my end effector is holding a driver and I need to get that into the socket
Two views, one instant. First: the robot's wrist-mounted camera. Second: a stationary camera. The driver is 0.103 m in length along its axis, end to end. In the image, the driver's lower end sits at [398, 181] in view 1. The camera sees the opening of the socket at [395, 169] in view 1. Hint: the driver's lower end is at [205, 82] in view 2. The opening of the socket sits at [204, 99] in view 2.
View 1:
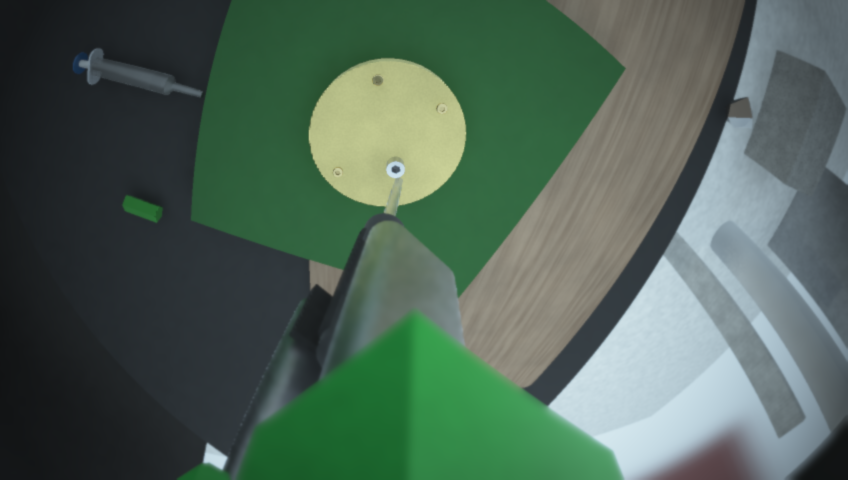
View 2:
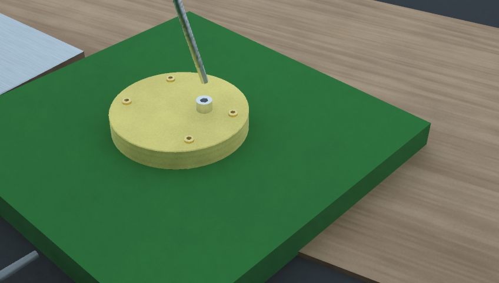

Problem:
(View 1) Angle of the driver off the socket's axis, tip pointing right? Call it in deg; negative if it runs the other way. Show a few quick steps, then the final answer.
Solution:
Tip at [398, 181]
30 mm back along its center line: [392, 204]
If it were straight, that would be at [402, 222]
The difference has a component of 8.3 px left
At about 2.94 px/mm, that's 8.3 / 2.94 = 2.8 mm
Its tail end leans asin(2.8 / 30) = 5° that way, so its tip points right
So: 5
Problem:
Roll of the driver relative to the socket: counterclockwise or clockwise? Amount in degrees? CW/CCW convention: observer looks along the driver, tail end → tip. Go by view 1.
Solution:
Can't tell exactly from this view: somewhere between 43 degrees clockwise and 12 degrees clockwise. A closer look or another angle would help.
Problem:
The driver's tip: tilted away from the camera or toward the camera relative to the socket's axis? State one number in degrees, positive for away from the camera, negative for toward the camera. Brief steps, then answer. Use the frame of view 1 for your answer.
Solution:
Tip at [398, 181]
30 mm back along its center line: [392, 204]
If it were straight, that would be at [402, 222]
The difference has a component of 17.0 px toward the camera
At about 2.45 px/mm, that's 17.0 / 2.45 = 6.9 mm
Its tail end leans asin(6.9 / 30) = 13° that way, so its tip points away from the camera
So: 13
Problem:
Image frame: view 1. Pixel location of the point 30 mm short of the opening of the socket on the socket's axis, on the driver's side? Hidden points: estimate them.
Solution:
[397, 205]
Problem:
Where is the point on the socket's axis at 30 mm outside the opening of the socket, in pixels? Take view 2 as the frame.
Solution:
[202, 47]
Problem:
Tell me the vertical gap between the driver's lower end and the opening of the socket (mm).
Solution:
9.9 mm
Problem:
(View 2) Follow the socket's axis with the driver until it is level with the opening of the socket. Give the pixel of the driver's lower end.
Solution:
[205, 99]
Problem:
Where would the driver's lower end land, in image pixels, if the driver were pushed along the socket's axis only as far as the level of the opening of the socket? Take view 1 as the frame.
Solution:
[398, 170]
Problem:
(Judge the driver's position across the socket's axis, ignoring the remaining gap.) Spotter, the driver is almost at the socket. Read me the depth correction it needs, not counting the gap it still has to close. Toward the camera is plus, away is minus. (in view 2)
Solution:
+0.8 mm
